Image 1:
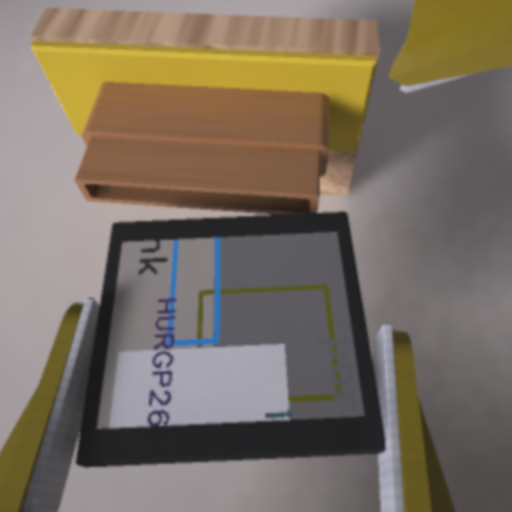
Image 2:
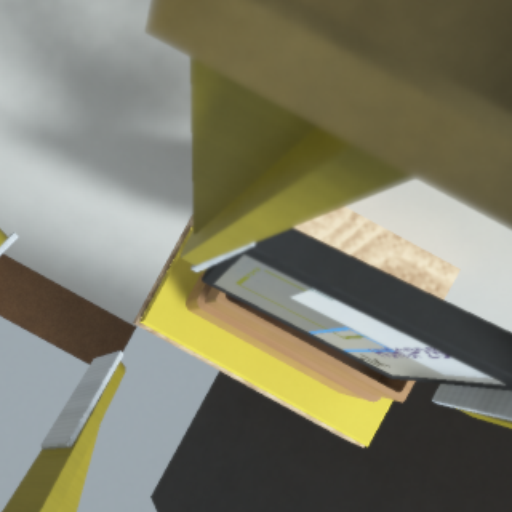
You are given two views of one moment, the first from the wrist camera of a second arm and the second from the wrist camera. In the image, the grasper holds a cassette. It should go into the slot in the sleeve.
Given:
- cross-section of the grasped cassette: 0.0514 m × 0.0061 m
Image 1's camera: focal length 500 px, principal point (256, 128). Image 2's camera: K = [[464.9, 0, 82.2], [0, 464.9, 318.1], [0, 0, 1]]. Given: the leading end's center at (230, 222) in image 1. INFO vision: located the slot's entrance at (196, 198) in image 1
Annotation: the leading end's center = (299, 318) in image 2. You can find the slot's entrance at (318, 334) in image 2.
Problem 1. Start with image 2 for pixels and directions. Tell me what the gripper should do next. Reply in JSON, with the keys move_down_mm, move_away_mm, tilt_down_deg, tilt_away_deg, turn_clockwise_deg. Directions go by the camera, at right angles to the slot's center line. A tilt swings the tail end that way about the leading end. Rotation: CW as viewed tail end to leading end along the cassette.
{"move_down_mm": 4.1, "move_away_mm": 7.4, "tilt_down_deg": 3, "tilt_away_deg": 7, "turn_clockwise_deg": 0}
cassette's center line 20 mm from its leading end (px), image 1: (231, 314)
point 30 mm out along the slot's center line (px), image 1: (171, 334)
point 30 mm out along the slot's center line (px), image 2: (394, 338)
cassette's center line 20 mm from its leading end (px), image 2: (331, 310)
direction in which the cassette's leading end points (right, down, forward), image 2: [0.12, 0.07, 0.99]
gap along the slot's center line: 5 mm
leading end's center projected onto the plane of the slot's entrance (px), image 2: (289, 318)
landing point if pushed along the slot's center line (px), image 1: (233, 201)
